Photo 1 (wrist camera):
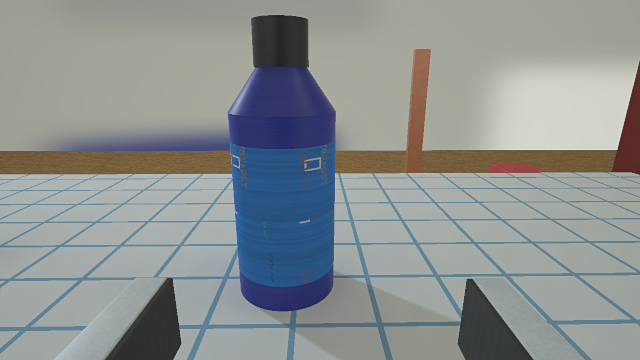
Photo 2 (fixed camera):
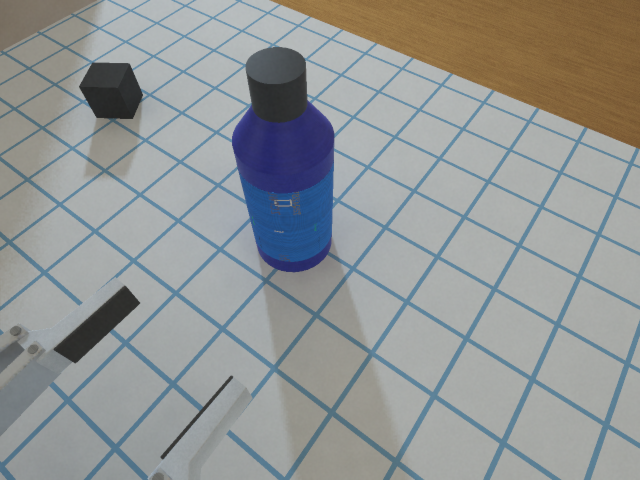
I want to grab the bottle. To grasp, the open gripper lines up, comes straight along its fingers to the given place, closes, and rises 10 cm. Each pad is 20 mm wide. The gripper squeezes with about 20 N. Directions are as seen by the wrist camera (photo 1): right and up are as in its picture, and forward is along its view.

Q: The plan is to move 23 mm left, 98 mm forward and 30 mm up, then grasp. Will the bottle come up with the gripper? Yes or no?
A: Yes
